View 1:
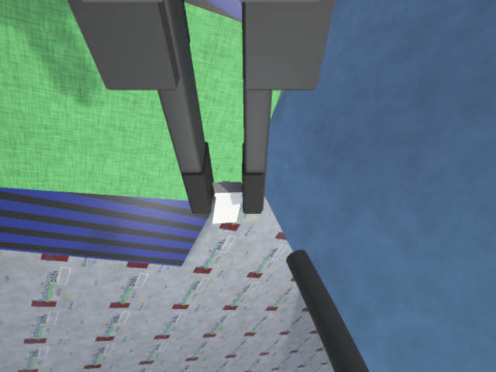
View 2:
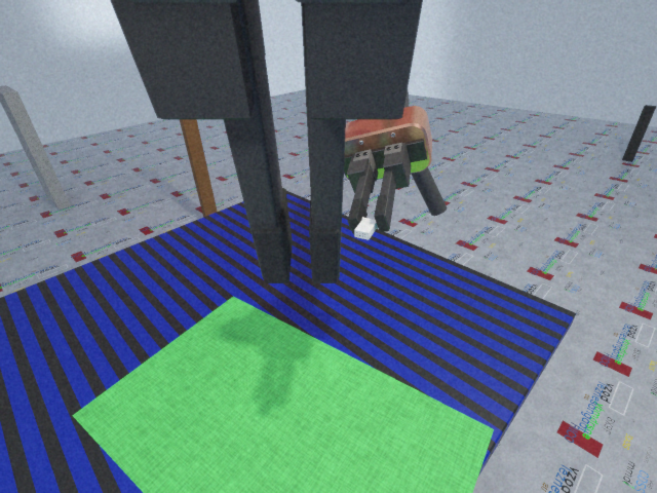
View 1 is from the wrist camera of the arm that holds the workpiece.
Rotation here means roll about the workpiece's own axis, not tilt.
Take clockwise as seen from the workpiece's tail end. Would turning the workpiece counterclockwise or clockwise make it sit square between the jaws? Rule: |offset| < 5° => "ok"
Clockwise

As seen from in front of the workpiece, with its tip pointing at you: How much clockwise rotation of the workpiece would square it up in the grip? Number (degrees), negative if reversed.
-15.4
